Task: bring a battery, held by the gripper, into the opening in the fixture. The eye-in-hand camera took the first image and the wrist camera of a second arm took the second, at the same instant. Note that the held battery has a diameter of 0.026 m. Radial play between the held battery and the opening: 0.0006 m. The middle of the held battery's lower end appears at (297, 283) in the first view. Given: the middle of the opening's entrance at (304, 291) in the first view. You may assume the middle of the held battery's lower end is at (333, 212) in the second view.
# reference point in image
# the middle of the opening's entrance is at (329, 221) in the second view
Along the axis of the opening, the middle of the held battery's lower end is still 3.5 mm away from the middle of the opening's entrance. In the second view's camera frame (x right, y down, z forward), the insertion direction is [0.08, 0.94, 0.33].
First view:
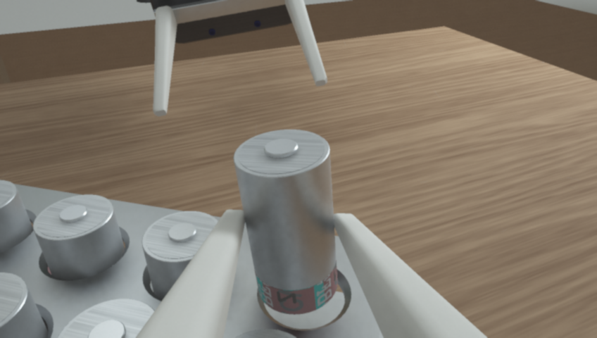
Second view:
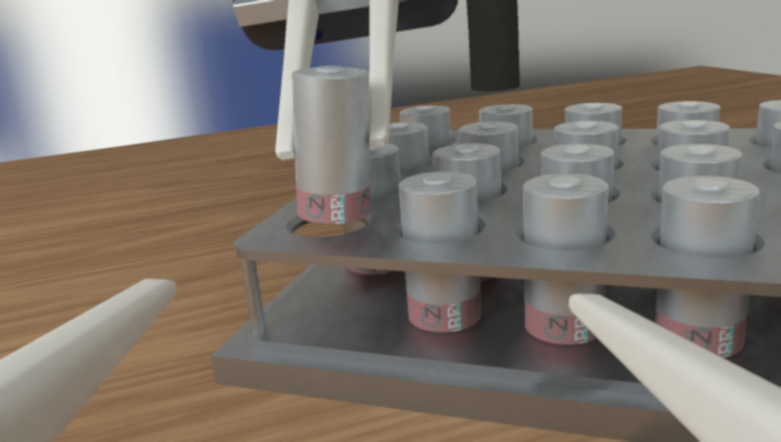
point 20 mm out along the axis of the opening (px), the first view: (304, 245)
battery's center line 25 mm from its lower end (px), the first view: (290, 223)
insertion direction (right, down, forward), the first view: [0.00, 0.85, 0.53]
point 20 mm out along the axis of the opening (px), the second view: (322, 168)
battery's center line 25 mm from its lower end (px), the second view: (332, 144)
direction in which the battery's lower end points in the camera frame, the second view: [-0.01, 0.94, 0.35]
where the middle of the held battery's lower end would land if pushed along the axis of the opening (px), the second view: (334, 221)
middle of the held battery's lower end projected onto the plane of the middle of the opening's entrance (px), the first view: (297, 291)
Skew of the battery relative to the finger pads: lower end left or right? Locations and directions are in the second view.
left
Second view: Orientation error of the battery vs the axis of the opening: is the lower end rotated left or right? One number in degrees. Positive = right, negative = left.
-5
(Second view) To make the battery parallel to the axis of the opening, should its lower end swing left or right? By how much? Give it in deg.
5° right
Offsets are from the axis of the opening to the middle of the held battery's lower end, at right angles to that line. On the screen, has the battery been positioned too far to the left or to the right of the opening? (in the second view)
It has been positioned too far to the right.
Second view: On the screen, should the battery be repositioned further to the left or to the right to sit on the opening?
It should be repositioned further to the left.
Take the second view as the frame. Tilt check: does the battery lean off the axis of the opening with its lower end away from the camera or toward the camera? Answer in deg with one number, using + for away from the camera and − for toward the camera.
1
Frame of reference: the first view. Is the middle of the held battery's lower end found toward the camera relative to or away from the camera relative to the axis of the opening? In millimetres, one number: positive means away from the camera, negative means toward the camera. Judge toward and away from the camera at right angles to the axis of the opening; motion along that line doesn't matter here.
0.1
